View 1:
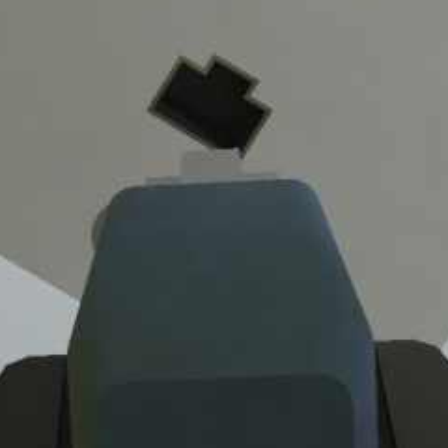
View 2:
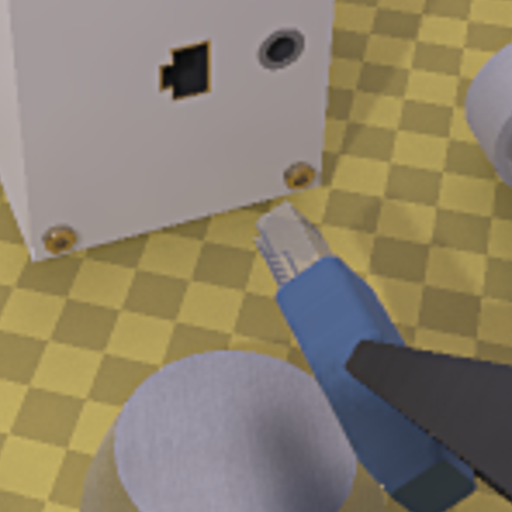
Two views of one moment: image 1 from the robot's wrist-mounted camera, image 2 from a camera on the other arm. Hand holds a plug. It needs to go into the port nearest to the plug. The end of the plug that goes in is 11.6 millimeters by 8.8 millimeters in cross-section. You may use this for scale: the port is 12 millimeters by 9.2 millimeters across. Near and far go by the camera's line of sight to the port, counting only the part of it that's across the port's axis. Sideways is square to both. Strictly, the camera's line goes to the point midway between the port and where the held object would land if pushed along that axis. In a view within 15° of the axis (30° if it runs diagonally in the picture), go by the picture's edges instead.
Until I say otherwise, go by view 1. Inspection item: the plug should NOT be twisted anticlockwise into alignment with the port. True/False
True
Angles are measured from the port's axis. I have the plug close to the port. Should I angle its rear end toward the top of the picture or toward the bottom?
Bottom
